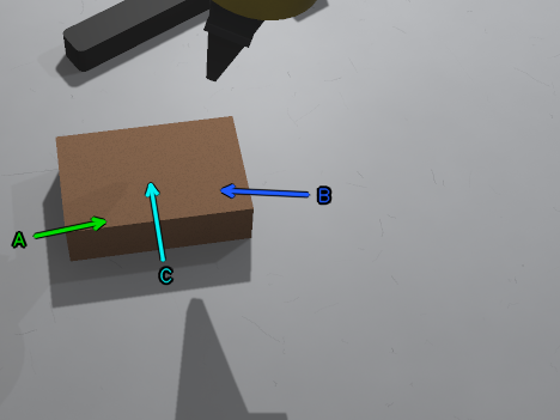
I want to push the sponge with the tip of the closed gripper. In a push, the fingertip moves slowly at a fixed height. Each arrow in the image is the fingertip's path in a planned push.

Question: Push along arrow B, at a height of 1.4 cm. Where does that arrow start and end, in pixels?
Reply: From (307, 194) to (223, 190)

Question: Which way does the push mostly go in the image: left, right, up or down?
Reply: left

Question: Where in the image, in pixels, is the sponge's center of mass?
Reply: (153, 187)

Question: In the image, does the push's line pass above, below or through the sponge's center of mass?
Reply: Through it

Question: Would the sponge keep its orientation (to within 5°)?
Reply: Yes
